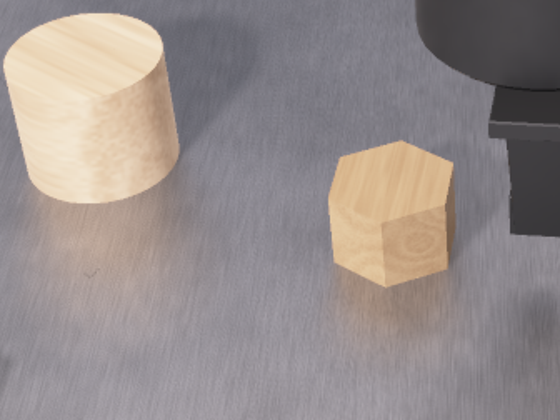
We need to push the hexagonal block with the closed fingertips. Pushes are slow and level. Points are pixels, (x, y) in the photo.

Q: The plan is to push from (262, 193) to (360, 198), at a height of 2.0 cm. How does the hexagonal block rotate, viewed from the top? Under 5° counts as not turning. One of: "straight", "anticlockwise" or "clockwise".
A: straight
